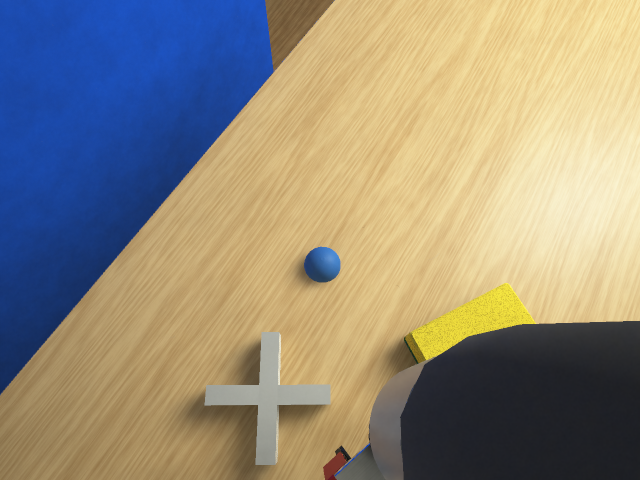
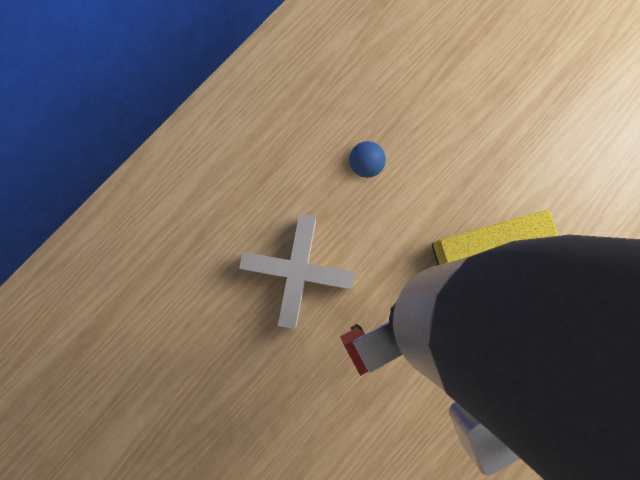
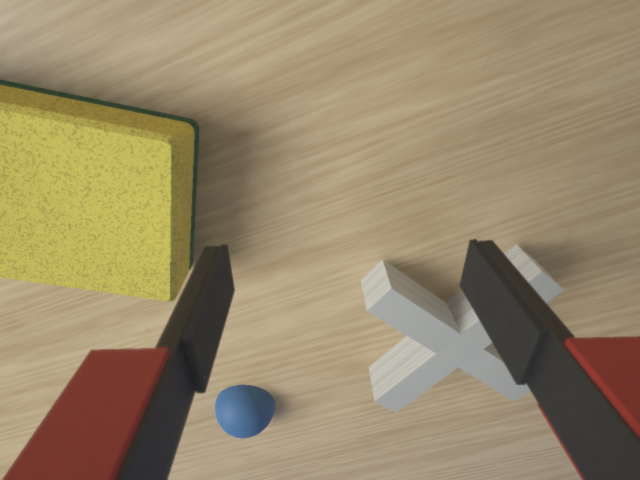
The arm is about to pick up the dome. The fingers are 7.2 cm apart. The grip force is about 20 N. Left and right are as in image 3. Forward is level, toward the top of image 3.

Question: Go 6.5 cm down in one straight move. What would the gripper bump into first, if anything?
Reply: The table
